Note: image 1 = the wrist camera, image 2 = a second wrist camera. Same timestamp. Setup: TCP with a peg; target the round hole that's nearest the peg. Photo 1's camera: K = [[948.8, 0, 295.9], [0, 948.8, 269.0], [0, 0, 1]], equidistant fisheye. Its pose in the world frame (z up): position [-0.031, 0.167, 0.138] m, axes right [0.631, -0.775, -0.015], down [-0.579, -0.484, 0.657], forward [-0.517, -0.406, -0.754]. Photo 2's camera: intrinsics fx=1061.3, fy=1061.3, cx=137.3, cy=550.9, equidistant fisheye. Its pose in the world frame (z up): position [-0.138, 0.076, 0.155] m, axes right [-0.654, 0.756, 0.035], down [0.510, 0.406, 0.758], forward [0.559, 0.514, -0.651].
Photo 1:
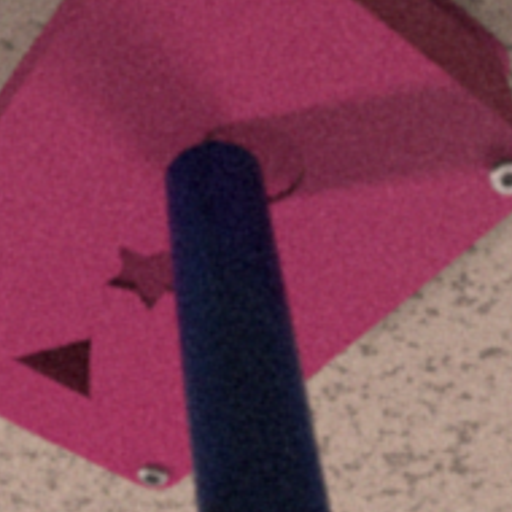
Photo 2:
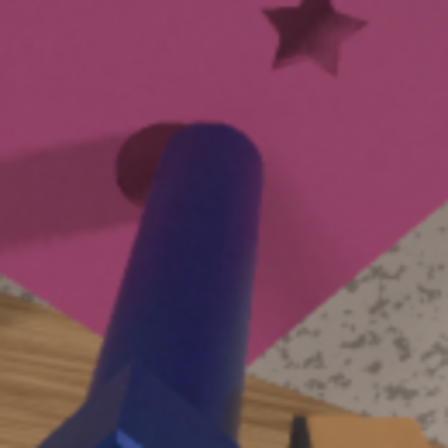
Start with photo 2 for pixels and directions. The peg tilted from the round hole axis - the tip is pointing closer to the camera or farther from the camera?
Farther

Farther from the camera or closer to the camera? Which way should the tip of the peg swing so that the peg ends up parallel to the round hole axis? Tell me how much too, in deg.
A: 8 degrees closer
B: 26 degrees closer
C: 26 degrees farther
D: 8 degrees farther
A

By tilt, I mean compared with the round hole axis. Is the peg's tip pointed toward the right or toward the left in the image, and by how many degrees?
Toward the right, 9°

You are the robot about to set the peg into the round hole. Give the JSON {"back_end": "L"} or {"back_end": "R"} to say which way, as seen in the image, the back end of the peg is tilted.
{"back_end": "L"}
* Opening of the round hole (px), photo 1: (253, 165)
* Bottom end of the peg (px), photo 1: (213, 179)
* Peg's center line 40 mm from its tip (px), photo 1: (250, 426)
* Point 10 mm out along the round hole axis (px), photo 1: (249, 210)
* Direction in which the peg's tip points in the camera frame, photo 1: [-0.16, -0.72, 0.67]
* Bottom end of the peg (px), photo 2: (211, 169)
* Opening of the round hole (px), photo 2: (168, 169)
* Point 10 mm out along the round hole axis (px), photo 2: (173, 207)
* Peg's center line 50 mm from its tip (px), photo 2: (168, 384)
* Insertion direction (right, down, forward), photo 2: [-0.04, -0.76, 0.65]
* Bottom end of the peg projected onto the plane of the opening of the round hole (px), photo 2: (210, 163)
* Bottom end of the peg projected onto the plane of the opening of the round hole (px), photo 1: (214, 171)
